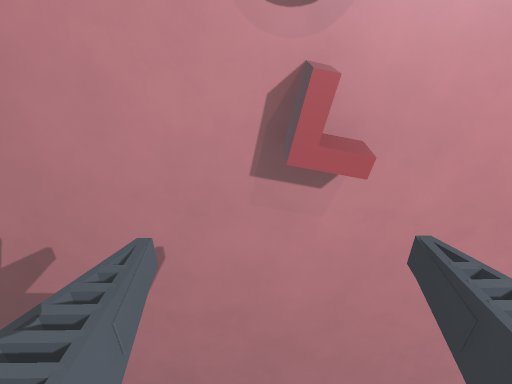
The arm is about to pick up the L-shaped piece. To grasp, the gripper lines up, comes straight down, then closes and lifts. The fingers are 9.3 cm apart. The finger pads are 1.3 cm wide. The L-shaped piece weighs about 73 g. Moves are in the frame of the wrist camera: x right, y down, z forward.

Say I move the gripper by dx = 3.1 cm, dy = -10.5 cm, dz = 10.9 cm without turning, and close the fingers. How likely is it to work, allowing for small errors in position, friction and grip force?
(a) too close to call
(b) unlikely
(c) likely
c

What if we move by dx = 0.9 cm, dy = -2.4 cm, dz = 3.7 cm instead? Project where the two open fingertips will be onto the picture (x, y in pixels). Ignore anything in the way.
(198, 187) and (391, 186)

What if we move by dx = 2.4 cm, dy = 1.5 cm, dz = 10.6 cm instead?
(238, 244) and (371, 242)

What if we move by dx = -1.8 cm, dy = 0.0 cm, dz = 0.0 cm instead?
(105, 252) and (360, 249)

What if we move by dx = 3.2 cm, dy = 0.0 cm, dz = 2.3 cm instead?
(245, 242) and (458, 240)
